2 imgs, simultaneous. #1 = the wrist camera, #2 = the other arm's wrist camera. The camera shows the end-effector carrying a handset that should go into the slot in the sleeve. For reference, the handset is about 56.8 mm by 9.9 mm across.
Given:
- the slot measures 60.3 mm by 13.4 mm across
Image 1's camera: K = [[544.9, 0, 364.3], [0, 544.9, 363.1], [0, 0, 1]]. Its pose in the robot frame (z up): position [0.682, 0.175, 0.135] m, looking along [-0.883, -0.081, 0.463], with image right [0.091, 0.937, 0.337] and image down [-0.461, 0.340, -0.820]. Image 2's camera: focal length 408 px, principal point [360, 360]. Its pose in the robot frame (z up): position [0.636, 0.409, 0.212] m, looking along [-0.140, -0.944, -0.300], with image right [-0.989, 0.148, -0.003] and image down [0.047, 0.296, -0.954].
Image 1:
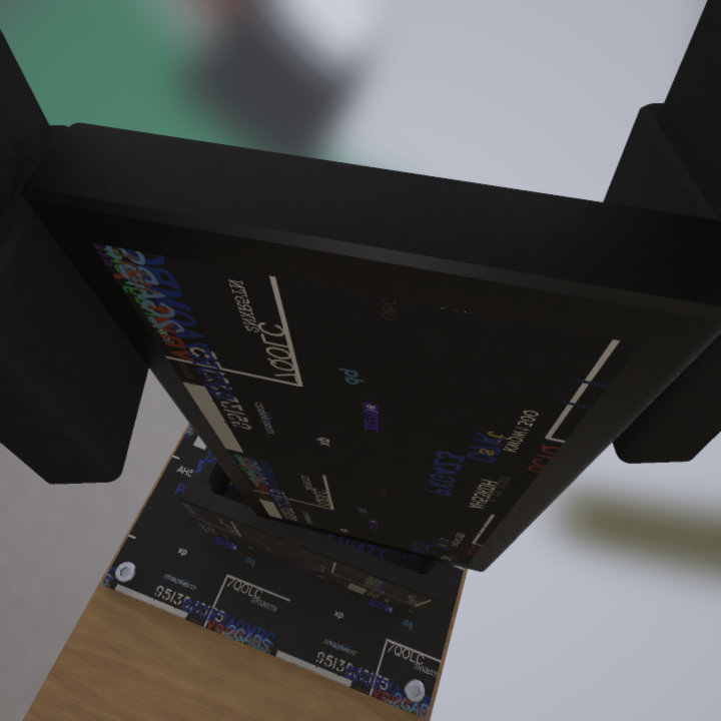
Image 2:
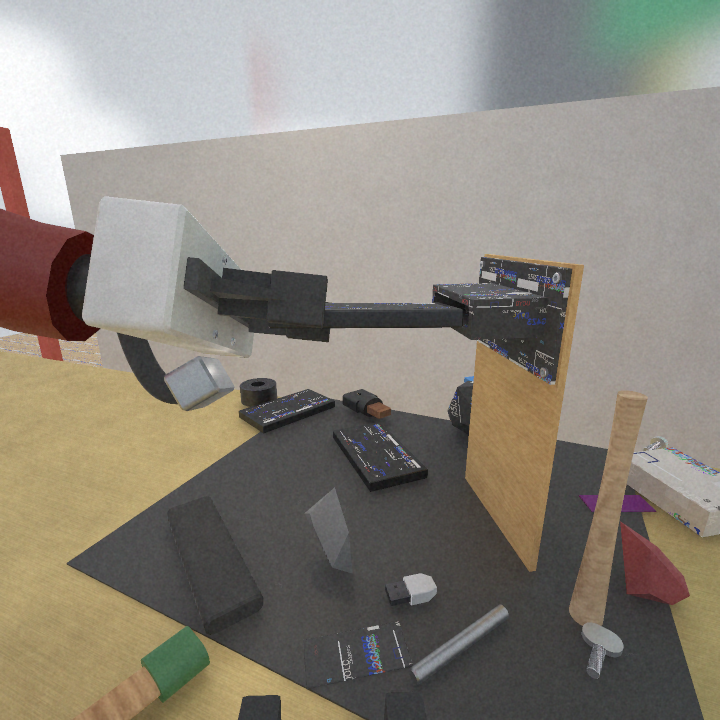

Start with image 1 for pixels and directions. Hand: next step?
Swing the handset's back end 6 degrees right and 3 degrees down in the image, pivoting on its tip. Roll it 6 degrees clockwise, as seen from its back end. Shift the handset 11.2 mm left and 4.7 mm up in the image. Then push it straight in.
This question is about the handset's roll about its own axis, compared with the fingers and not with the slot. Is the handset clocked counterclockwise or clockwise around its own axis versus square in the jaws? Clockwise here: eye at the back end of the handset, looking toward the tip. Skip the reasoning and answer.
clockwise
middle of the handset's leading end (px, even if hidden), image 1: [371, 523]
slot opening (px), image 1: [325, 506]
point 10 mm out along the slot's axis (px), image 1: [326, 497]
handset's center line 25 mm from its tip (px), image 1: [370, 493]
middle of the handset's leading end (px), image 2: [450, 313]
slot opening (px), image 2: [449, 309]
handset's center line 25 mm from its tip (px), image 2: [408, 314]
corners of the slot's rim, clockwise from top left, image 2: [434, 291], [469, 306], [467, 330], [433, 310]
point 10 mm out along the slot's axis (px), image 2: [433, 309]
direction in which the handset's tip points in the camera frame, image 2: [1.00, -0.01, 0.03]
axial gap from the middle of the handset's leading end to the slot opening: 3.8 mm
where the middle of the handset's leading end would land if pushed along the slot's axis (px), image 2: [456, 313]
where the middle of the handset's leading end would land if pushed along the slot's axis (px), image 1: [369, 526]
